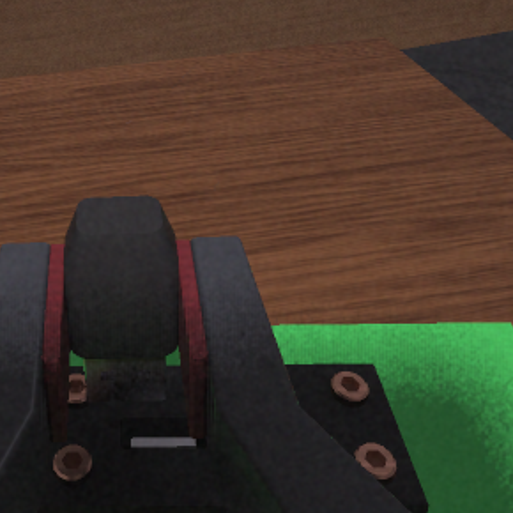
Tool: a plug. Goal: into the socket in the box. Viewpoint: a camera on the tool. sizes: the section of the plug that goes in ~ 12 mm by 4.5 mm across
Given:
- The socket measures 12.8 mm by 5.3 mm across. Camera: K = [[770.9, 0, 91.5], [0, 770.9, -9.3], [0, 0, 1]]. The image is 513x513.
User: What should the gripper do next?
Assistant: Tilt the plug's tail end 2° farther from the camera, pivoting on its leading end. Move the plug 5 mm right and 4 mm closer to the camera. Then slide it straight in.

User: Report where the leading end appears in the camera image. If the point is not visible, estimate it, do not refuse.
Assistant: (126, 389)

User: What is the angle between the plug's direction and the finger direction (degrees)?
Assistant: 90

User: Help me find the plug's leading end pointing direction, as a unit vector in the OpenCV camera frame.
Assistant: [0.05, 0.92, 0.40]

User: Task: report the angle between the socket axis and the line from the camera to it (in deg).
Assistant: 39

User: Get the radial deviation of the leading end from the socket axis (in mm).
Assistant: 7
